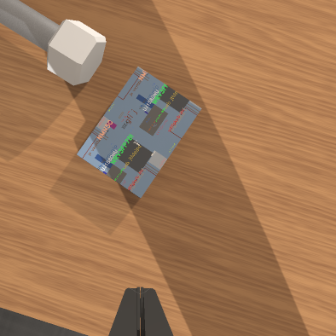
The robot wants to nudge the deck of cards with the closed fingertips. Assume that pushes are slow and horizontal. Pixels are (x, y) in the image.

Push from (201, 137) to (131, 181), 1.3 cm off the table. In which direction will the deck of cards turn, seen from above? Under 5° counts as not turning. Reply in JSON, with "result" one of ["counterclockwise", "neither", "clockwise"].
{"result": "clockwise"}

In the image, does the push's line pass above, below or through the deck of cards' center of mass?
Below it

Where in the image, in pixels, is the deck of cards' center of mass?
(139, 133)

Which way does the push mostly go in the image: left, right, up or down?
left
